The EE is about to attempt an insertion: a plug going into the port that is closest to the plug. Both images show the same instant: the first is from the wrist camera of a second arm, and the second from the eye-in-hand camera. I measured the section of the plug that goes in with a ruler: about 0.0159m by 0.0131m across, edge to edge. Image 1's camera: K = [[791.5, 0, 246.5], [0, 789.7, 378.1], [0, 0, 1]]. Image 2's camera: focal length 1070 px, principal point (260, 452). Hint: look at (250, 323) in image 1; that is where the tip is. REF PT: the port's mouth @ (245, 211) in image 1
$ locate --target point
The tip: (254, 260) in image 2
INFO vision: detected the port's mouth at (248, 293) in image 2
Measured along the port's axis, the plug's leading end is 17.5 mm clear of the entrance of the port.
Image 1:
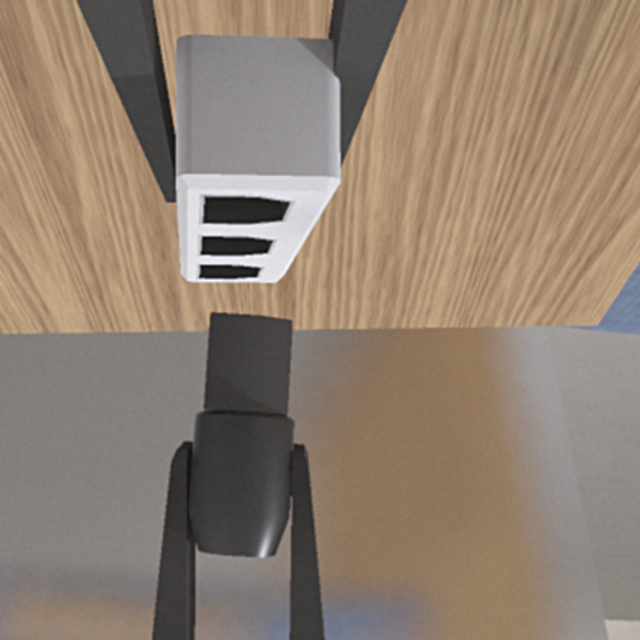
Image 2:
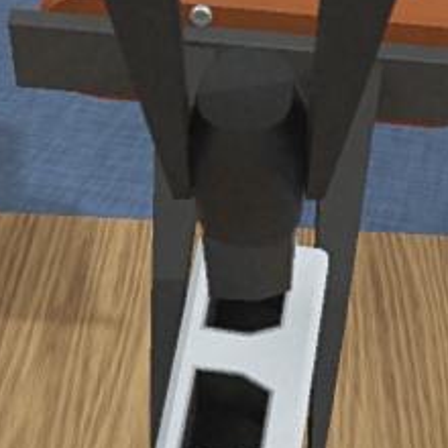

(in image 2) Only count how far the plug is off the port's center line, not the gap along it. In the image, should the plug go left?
Yes
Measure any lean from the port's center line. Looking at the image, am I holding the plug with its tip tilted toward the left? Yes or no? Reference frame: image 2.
No
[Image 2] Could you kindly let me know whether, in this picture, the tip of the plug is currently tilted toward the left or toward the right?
The tip is tilted toward the right.
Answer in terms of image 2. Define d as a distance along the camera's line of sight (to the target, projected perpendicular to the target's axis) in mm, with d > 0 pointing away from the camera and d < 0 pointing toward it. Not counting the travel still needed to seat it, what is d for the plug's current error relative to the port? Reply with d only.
-4.7
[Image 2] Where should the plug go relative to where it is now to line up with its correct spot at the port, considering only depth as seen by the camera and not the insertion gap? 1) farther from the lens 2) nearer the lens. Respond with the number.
1
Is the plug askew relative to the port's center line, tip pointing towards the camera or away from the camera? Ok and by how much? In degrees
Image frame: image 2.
3 deg towards
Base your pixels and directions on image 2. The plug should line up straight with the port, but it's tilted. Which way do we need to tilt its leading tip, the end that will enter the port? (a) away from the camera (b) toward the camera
a
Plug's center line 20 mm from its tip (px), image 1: (243, 445)
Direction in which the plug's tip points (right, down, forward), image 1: [0.06, -0.99, 0.11]
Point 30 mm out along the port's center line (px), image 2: (253, 188)
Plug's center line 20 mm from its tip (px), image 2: (250, 176)
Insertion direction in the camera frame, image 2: [-0.04, 0.40, 0.91]
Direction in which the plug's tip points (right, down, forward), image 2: [0.02, 0.45, 0.89]
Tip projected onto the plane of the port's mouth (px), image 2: (251, 316)
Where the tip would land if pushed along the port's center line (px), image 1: (250, 218)
